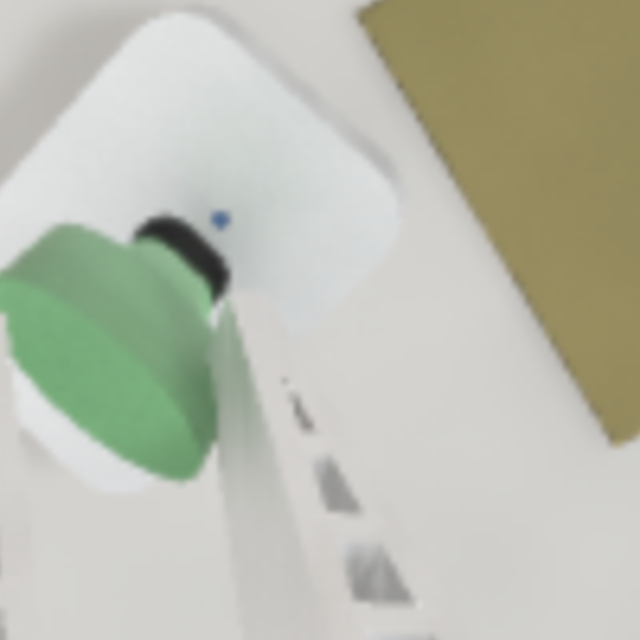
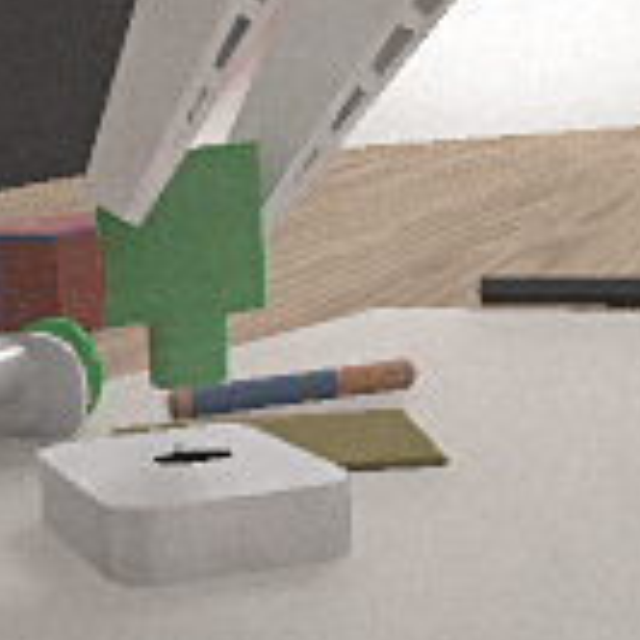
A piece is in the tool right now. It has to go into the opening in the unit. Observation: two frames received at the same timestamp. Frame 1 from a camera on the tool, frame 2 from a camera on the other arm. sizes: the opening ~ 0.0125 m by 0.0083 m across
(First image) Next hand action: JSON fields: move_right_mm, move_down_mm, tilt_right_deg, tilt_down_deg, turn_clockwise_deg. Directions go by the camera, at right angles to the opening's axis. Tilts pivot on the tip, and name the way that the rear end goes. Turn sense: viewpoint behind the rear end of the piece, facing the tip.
{"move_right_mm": 0.0, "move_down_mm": -0.1, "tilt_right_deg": 0, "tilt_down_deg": 0, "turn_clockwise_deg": 0}
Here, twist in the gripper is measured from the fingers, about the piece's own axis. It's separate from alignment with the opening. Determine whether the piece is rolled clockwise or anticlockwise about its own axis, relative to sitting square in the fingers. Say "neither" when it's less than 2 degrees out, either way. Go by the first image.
clockwise
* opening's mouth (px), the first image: (179, 263)
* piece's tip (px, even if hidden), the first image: (160, 288)
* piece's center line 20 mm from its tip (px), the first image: (123, 337)
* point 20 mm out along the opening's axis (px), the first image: (146, 307)
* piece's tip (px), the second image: (189, 382)
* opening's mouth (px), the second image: (193, 456)
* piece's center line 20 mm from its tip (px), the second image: (181, 250)
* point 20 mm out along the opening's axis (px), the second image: (186, 328)
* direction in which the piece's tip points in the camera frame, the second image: [0.09, 0.96, 0.25]
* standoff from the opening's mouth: 11.6 mm
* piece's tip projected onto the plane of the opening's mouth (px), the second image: (193, 456)
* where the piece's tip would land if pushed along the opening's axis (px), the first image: (178, 264)
